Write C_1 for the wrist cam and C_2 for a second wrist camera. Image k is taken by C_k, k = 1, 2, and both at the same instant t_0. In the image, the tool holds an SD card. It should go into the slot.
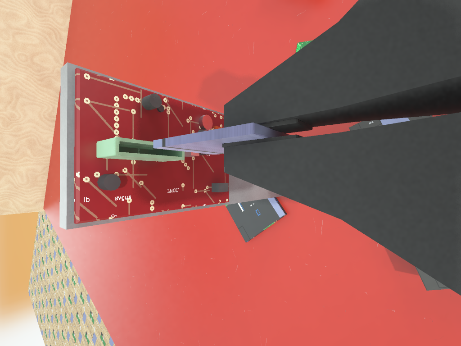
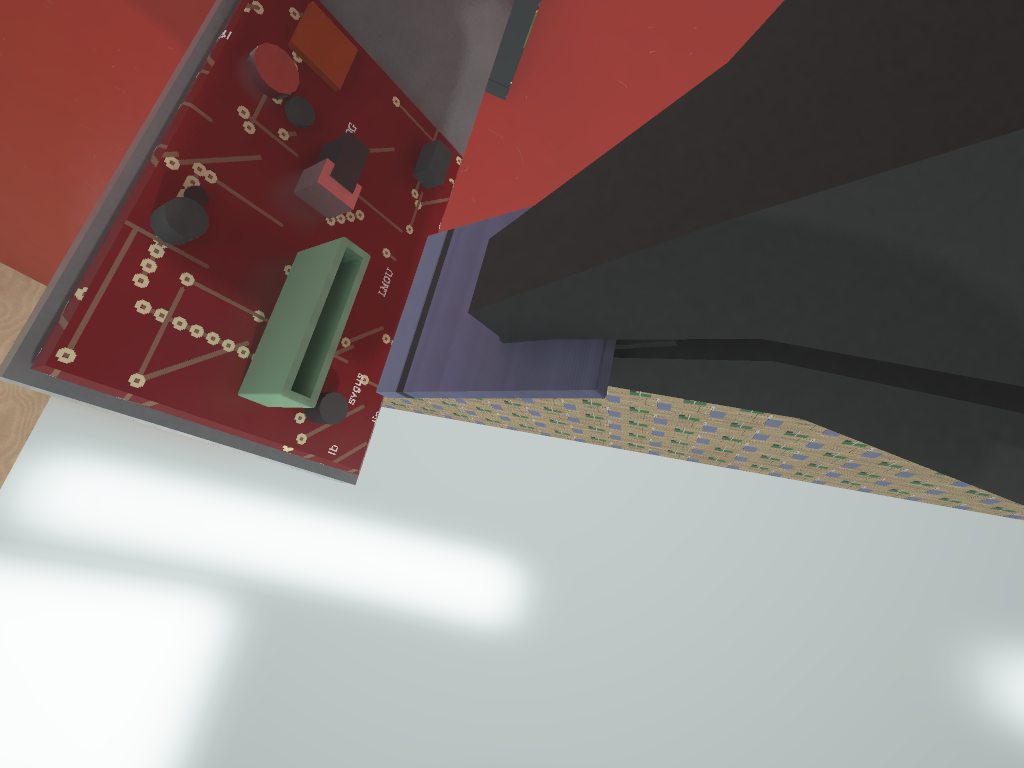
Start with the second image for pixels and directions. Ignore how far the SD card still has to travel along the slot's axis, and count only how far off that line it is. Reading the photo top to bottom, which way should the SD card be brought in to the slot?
Toward the top

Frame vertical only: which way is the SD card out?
Toward the bottom

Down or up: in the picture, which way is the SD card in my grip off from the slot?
down
